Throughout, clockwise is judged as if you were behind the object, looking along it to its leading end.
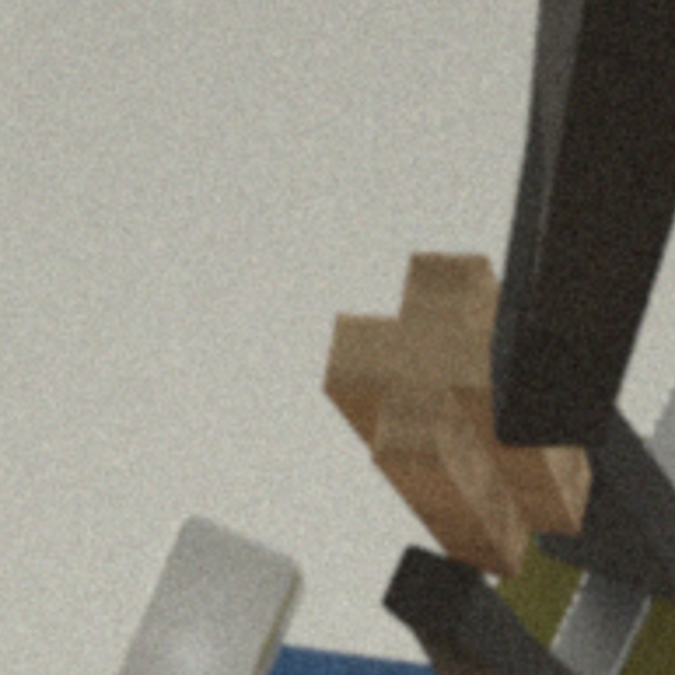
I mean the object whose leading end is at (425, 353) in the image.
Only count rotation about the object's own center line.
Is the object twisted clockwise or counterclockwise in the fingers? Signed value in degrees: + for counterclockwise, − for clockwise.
-14
